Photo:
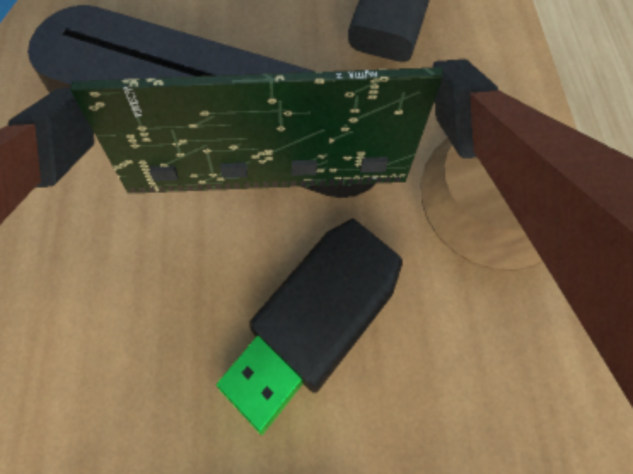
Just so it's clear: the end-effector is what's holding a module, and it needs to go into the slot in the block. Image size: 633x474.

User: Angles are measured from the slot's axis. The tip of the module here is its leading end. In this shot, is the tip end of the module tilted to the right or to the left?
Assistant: It's tilted to the left.
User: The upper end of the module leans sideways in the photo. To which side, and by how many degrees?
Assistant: Right, 2°
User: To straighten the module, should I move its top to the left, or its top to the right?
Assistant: Top to the left
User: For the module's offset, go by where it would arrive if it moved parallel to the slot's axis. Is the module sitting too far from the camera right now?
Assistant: No
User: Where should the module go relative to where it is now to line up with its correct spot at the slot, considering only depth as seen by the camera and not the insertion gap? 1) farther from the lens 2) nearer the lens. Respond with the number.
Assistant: 1
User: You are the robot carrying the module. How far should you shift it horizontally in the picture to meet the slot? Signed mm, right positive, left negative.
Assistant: -14.1 mm
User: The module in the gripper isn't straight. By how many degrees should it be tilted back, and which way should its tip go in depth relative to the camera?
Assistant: 7°, tip toward the camera
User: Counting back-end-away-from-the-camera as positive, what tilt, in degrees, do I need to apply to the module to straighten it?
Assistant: 7 degrees
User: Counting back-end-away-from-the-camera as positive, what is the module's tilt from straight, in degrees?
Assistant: -7 degrees
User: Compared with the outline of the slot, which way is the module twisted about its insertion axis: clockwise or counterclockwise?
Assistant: It's twisted counterclockwise.
